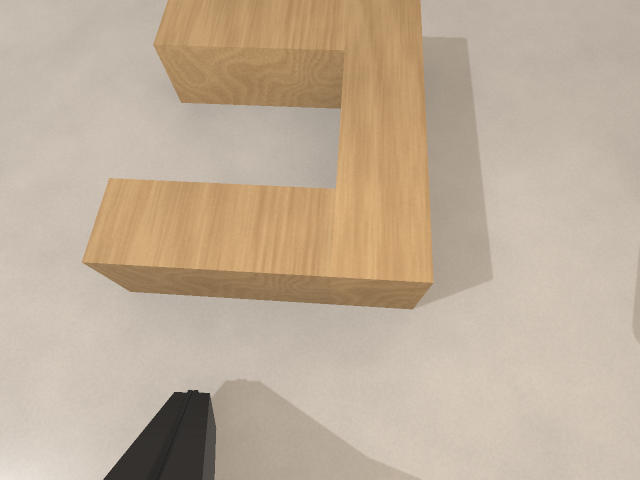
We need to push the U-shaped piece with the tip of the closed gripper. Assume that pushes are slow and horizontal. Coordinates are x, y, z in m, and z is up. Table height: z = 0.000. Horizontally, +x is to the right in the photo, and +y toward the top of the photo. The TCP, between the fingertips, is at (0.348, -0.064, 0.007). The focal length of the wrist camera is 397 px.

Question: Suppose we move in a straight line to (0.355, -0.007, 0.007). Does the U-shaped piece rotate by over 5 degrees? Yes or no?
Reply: Yes

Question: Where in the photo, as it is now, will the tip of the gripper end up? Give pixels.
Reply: (238, 220)

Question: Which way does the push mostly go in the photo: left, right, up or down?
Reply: up

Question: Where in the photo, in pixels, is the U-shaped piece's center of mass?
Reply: (303, 140)
